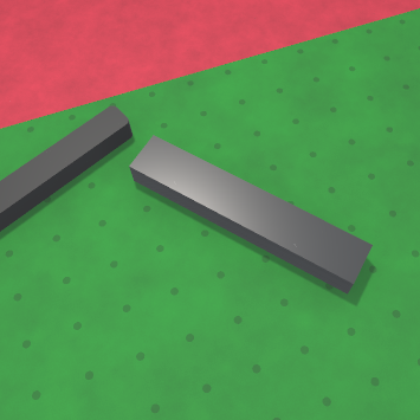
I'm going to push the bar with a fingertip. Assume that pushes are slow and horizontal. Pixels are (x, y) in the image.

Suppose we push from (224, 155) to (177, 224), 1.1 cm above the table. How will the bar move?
It slides, and turns counterclockwise by about 30° (seen from above).
